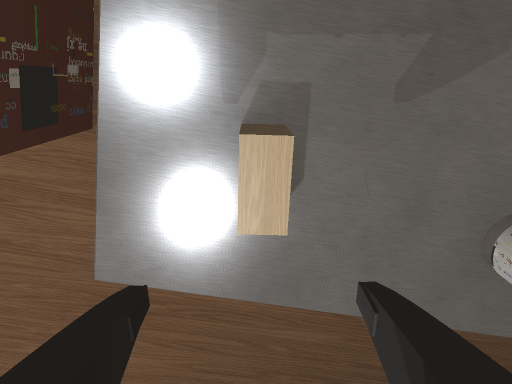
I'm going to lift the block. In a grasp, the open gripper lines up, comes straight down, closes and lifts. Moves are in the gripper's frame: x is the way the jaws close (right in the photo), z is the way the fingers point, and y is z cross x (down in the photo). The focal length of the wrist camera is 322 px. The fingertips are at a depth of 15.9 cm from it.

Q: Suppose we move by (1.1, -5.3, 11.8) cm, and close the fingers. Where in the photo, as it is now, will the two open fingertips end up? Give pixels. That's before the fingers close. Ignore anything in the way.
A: (199, 144) and (330, 143)

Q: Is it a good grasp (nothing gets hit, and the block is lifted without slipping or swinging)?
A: Yes

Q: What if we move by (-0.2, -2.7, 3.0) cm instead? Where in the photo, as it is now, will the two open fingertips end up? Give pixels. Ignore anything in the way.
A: (155, 220) and (340, 217)

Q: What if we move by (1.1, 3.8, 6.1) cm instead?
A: (196, 285) and (340, 283)

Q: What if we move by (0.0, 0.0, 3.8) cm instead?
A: (167, 255) and (337, 253)

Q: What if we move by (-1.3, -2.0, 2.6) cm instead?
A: (135, 235) and (321, 232)
